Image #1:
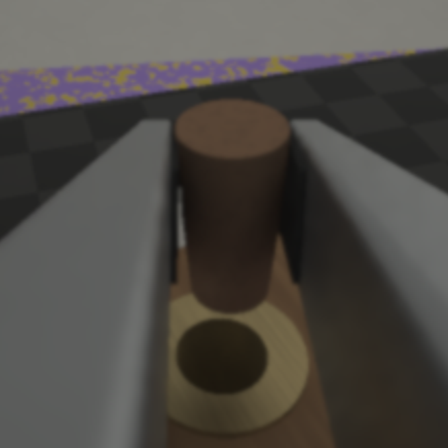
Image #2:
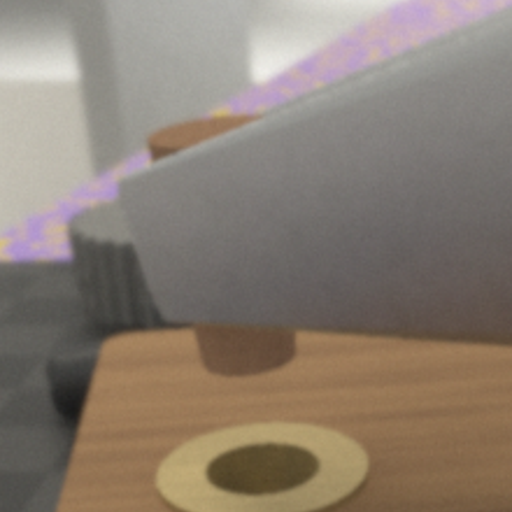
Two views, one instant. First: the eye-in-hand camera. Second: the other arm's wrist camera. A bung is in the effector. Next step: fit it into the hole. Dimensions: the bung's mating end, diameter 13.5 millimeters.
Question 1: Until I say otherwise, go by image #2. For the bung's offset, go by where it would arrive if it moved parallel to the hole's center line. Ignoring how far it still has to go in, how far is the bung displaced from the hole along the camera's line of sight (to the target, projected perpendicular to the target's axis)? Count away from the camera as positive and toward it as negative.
+0.9 mm
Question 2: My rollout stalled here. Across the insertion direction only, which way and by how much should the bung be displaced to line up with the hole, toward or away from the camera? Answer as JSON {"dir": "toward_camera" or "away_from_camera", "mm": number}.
{"dir": "toward_camera", "mm": 0.9}
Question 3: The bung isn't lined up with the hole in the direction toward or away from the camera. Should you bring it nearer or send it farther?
Nearer
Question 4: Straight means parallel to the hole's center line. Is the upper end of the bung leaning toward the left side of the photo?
Yes
